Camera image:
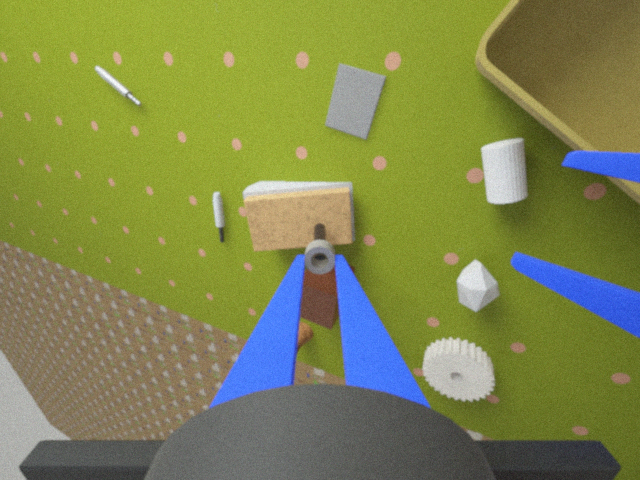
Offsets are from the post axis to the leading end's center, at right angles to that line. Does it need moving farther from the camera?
Yes.

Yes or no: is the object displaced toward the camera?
Yes

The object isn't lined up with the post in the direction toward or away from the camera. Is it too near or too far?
Too near
